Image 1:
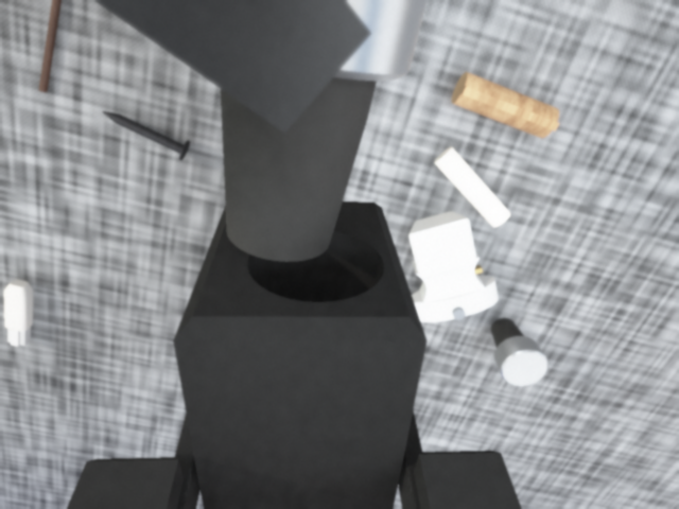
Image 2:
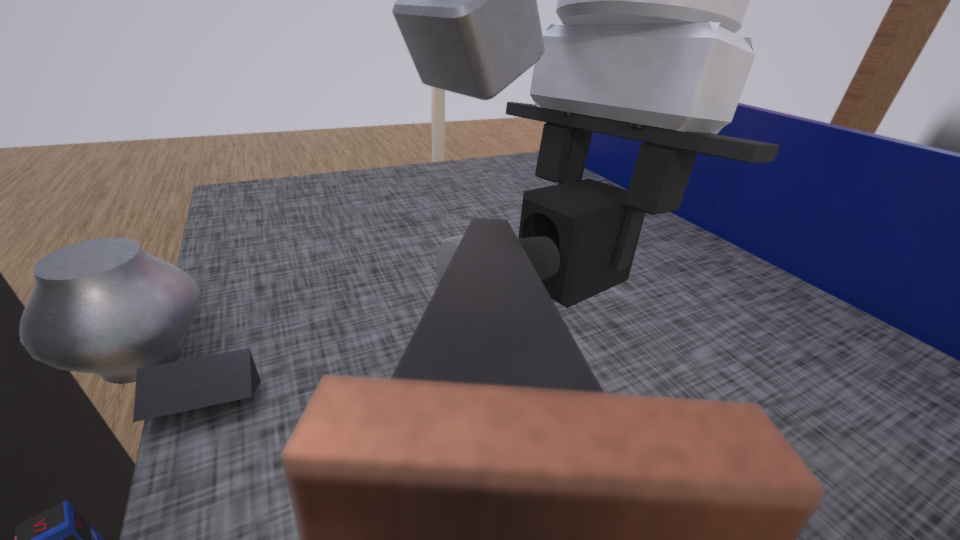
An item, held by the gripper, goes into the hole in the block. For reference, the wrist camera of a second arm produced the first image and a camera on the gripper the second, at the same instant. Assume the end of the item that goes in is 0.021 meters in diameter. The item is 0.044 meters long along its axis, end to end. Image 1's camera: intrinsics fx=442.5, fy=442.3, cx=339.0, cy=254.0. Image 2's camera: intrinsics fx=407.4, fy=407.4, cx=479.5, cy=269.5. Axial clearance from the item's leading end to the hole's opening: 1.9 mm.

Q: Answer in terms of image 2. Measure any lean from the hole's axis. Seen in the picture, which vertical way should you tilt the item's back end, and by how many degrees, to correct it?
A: Down, 4°

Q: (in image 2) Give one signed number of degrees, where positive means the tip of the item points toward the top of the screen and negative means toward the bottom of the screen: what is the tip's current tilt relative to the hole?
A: -4
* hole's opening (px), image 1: [316, 261]
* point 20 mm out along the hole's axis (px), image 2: [505, 248]

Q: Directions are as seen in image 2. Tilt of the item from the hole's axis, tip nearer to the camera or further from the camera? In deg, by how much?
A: nearer, 6°
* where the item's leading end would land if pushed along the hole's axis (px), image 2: [548, 255]
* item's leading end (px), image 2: [545, 256]
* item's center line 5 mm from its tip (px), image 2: [536, 258]
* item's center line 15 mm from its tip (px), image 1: [290, 147]
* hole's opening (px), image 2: [539, 238]

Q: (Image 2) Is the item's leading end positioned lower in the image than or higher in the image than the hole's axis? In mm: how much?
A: lower, 8 mm

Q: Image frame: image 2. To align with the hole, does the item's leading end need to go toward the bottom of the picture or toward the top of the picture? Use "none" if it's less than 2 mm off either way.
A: up

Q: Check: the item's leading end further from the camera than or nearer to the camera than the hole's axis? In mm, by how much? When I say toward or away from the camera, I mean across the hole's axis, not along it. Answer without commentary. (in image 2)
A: nearer, 2 mm

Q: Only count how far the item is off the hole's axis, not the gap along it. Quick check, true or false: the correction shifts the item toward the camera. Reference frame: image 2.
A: False
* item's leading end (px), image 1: [279, 233]
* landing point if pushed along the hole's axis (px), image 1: [279, 243]

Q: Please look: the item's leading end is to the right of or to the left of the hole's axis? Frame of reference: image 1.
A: left
